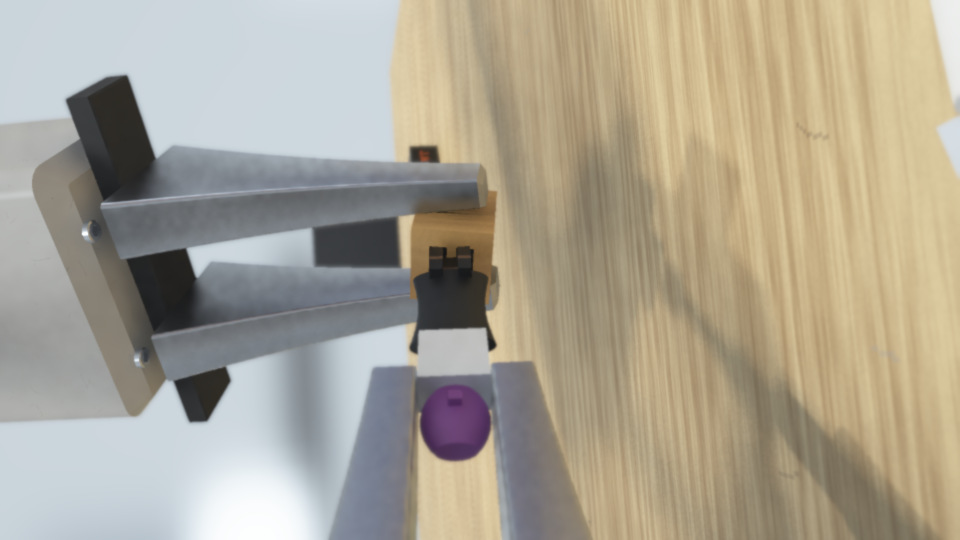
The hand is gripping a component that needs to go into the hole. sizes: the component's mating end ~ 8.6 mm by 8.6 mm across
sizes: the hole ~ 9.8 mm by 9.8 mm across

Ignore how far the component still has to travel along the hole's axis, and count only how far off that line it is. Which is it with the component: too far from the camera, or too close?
Too close to the camera, 2.2 mm.
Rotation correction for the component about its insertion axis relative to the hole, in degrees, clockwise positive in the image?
+4
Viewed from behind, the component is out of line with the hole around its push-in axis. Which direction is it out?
Counterclockwise
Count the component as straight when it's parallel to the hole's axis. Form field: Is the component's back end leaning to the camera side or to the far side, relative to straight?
The back end leans 3° to the camera side.
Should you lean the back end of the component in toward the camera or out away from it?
away
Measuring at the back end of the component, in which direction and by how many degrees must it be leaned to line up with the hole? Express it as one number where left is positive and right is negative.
+5°
